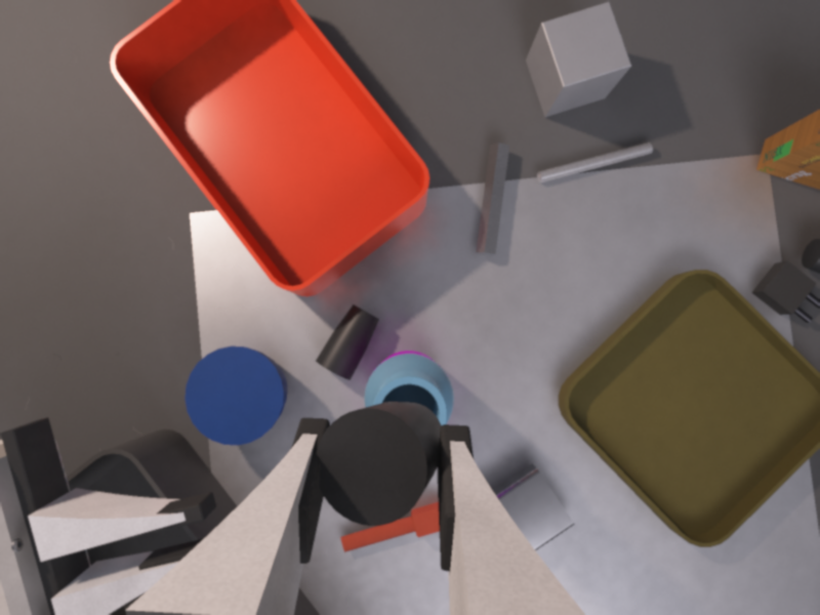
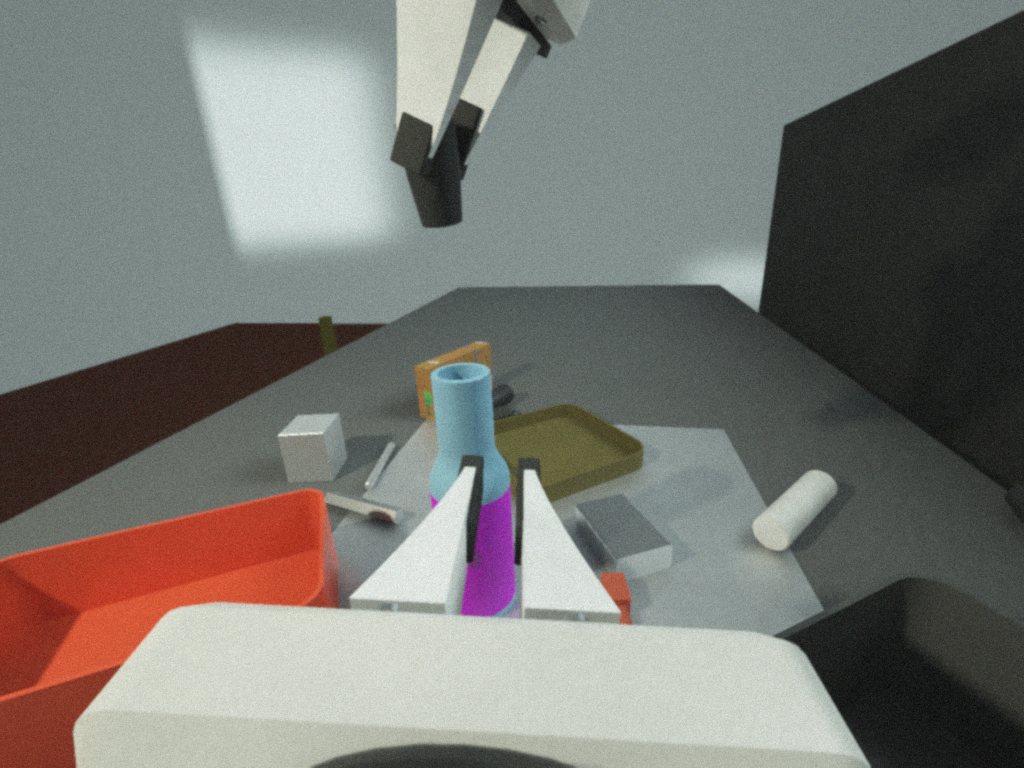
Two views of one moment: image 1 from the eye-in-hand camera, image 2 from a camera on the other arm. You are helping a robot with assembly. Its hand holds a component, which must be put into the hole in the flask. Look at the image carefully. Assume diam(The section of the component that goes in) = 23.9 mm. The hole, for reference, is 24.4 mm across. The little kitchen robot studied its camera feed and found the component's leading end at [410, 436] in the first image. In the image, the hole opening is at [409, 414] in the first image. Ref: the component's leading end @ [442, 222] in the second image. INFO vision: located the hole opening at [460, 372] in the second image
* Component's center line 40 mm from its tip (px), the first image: [372, 464]
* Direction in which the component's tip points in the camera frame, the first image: [0.23, 0.05, 0.97]
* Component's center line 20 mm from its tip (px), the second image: [434, 177]
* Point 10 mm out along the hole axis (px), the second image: [459, 353]
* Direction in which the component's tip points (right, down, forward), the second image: [0.10, 0.85, 0.51]
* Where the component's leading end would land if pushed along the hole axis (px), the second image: [455, 371]
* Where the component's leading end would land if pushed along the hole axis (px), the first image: [409, 407]
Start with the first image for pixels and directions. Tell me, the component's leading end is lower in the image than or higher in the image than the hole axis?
Higher
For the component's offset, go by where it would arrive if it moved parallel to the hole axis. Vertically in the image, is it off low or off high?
High
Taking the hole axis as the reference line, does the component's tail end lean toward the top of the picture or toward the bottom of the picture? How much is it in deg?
0 degrees
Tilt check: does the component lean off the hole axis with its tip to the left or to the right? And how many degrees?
Right, 12 degrees
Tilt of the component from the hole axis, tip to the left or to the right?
Right
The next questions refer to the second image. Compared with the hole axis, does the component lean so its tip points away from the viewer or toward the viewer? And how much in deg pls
Away, 11 degrees
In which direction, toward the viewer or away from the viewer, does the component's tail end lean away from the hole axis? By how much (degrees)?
Toward, 11 degrees
